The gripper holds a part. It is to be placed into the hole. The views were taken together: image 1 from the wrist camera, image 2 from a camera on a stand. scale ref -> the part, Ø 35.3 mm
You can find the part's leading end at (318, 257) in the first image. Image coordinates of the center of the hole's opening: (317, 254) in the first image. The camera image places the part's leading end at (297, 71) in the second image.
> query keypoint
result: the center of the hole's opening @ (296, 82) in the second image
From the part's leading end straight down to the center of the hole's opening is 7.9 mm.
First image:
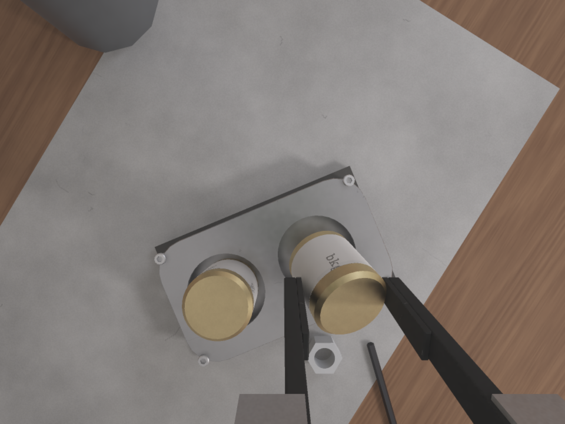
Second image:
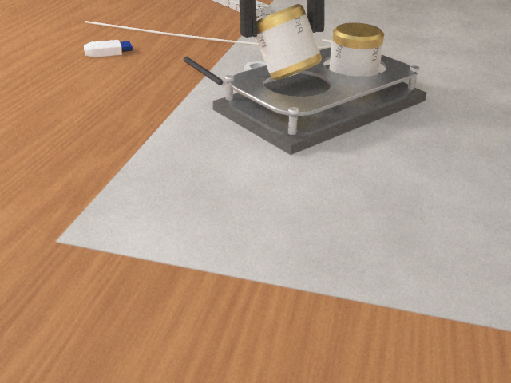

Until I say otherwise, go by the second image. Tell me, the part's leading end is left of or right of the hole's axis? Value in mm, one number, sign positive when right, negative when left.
0.0
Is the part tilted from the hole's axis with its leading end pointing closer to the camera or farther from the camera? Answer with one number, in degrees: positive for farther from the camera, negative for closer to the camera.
-17
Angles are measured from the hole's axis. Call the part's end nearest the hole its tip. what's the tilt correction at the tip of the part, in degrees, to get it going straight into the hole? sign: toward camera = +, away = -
-17°
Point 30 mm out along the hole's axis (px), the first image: (324, 265)
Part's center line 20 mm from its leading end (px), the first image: (334, 279)
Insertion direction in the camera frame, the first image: [0.00, -0.02, 1.00]
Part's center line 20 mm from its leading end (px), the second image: (286, 42)
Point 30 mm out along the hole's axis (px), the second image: (299, 38)
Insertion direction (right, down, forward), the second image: [-0.02, 0.84, 0.55]
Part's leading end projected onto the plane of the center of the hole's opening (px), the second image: (296, 82)
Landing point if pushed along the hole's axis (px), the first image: (317, 255)
